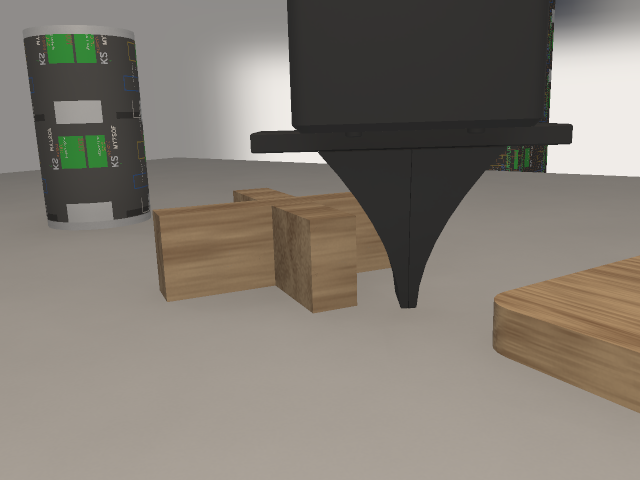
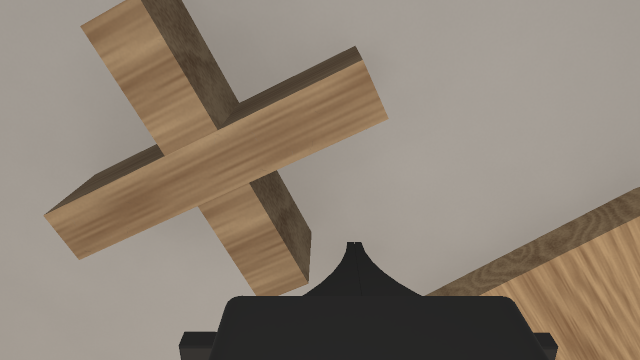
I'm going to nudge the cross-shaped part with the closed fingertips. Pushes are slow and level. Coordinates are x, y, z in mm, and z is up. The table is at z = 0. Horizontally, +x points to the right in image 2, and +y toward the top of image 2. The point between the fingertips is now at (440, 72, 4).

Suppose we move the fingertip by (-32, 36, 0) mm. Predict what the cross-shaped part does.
It slides, and turns clockwise by about 20° (seen from above).
